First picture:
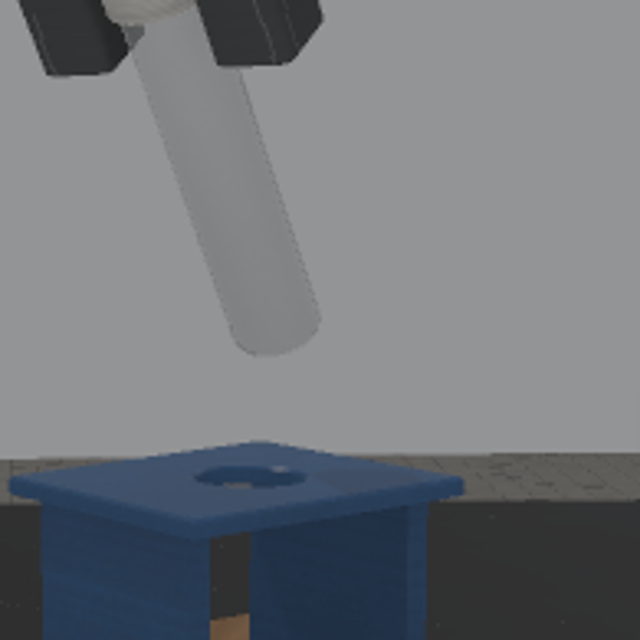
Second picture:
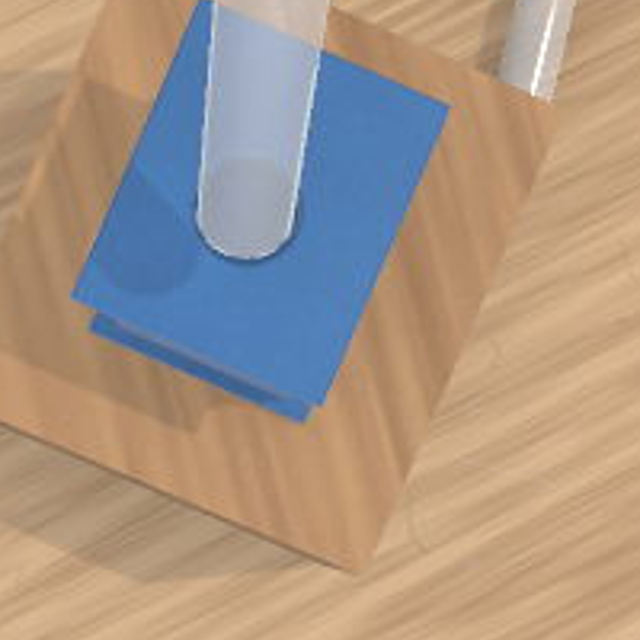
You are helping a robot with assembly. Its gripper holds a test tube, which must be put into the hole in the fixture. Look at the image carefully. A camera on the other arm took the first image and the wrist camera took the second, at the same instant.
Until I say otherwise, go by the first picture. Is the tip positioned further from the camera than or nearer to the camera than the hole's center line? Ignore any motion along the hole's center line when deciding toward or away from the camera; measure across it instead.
Further
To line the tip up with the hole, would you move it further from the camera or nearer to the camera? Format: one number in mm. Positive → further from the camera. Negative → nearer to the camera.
-5
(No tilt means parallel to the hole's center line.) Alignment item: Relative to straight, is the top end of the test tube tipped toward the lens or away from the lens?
The top end is tipped 28.2° toward the lens.
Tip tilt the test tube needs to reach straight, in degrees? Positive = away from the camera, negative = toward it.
-28.2°
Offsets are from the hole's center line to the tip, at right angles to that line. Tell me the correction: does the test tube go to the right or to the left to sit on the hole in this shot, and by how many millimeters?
To the left, 3 millimeters
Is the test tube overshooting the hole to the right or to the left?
right
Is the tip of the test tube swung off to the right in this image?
Yes.
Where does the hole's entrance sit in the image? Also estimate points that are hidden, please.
x=249, y=476
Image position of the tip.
x=278, y=332
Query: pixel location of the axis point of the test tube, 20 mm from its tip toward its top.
x=230, y=191
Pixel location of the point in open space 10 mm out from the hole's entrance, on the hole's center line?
x=249, y=390
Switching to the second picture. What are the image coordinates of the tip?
x=243, y=226
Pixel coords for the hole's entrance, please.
x=247, y=209
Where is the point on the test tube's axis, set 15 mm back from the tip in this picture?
x=257, y=114
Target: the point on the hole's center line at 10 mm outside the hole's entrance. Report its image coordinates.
x=250, y=187
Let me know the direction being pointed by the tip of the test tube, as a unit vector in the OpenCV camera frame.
[-0.07, 0.52, 0.85]
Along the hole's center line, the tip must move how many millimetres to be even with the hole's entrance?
16 mm
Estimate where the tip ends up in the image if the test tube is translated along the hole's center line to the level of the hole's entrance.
x=239, y=257
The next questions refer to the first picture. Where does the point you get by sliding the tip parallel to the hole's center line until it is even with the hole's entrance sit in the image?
x=278, y=468
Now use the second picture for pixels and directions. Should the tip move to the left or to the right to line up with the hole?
Right
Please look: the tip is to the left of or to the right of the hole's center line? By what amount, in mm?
Left, 1 mm
